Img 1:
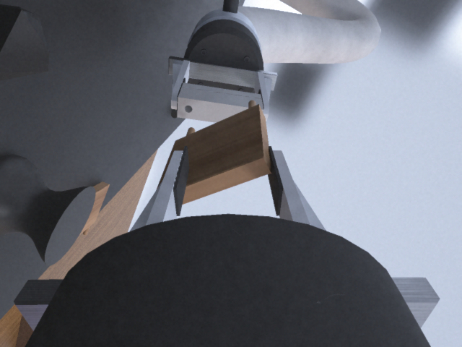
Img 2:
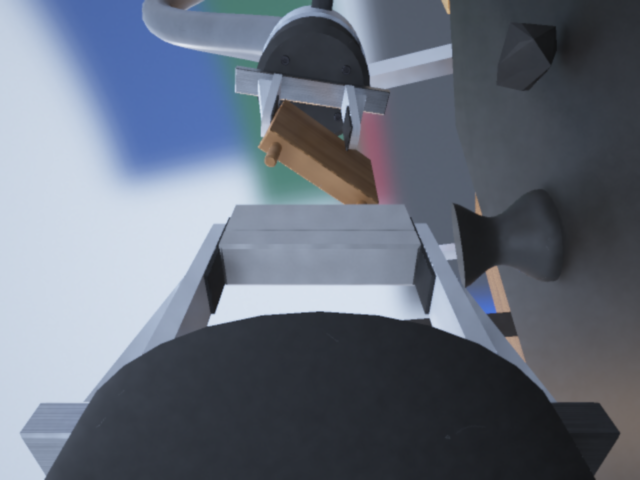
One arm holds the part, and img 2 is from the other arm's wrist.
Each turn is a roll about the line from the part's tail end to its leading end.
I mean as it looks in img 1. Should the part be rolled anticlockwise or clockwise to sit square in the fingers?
Clockwise

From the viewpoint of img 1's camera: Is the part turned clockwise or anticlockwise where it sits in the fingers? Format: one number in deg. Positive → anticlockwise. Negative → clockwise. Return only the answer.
26.5

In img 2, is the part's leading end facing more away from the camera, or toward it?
Toward

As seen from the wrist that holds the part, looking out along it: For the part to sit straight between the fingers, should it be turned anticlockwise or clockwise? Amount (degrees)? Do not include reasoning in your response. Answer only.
Clockwise, 26.5°

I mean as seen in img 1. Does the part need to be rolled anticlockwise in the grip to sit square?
No
